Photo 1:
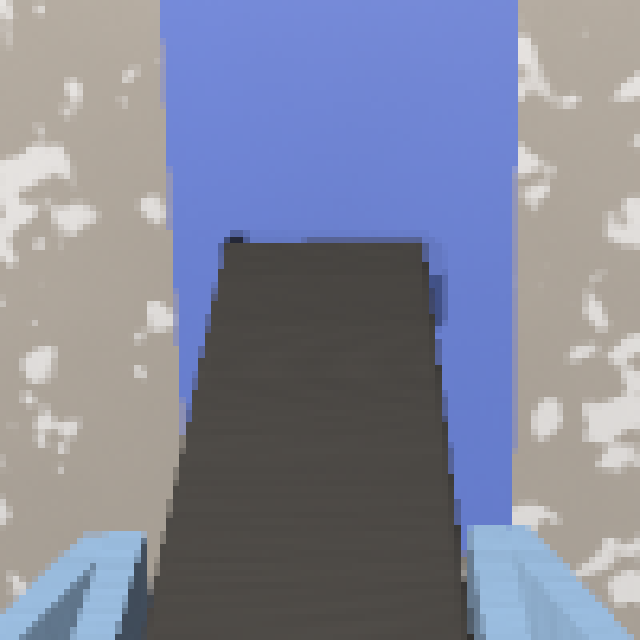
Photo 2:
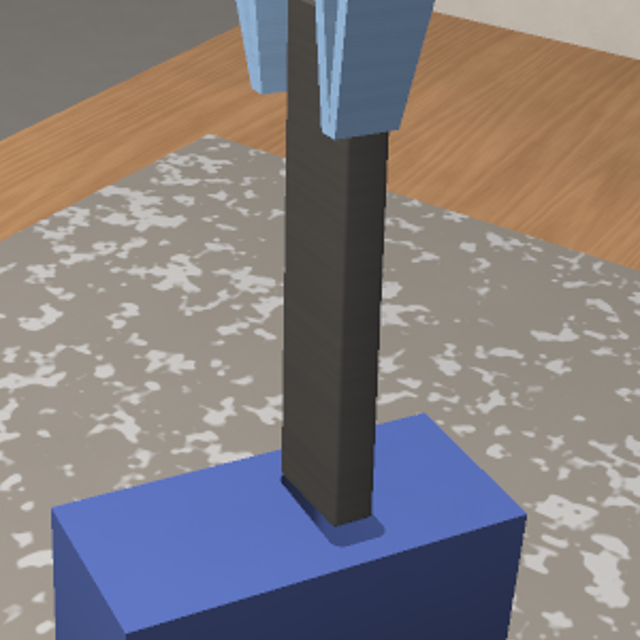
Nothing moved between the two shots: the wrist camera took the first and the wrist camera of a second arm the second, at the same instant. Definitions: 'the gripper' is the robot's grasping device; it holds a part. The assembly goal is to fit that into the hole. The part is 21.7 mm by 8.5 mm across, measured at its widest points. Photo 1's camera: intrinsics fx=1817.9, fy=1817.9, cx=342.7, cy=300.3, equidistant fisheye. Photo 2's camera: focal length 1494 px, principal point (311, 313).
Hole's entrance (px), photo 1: (332, 283)
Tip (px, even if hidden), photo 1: (324, 276)
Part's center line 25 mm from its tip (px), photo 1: (321, 362)
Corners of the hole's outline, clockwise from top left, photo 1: (219, 232), (445, 234), (445, 334), (223, 331)
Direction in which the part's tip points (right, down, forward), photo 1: [0.00, -0.34, 0.94]
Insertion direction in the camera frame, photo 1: [0.09, -0.34, 0.94]
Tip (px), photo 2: (325, 495)
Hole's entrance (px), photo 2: (331, 504)
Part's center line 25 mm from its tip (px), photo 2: (328, 379)
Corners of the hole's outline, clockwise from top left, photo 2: (275, 475), (327, 462), (390, 533), (335, 549)
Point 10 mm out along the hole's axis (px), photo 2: (335, 461)
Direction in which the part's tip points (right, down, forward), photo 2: [-0.02, 0.90, 0.43]
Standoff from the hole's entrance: 3.0 mm
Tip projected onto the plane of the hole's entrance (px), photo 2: (324, 508)
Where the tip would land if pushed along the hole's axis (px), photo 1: (327, 267)
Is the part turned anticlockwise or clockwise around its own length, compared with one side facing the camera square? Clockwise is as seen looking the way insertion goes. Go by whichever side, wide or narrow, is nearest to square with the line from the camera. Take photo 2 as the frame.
Anticlockwise
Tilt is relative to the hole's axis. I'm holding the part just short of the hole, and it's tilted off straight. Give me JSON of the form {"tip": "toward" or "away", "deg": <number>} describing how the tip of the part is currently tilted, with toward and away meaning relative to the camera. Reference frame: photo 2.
{"tip": "toward", "deg": 4}
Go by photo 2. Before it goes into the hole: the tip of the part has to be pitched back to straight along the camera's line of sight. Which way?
Away from the lens
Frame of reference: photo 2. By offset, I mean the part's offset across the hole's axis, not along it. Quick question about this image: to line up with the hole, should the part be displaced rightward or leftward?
It should be displaced rightward.
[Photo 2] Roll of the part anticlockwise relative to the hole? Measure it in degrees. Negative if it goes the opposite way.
0
